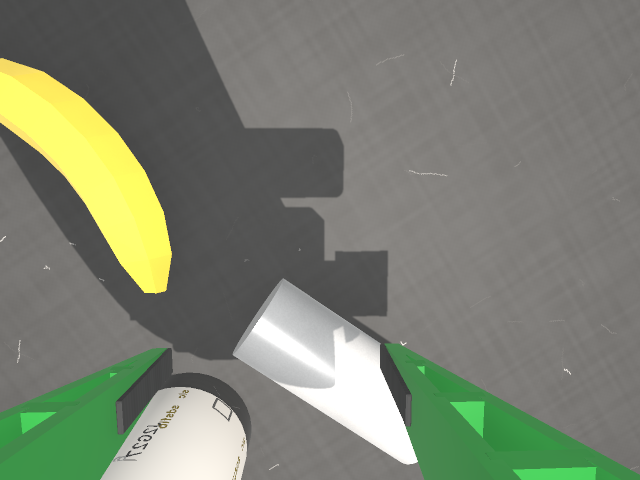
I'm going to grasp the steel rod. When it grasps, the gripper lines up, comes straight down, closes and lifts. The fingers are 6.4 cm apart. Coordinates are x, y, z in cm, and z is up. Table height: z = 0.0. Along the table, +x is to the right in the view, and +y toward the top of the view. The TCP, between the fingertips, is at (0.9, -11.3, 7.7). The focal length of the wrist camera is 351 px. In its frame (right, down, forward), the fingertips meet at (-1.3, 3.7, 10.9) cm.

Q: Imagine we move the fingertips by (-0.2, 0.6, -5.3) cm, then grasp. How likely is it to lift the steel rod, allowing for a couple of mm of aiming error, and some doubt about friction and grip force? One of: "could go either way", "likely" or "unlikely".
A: unlikely

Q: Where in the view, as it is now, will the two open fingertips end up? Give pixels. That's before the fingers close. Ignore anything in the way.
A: (212, 295) and (352, 293)
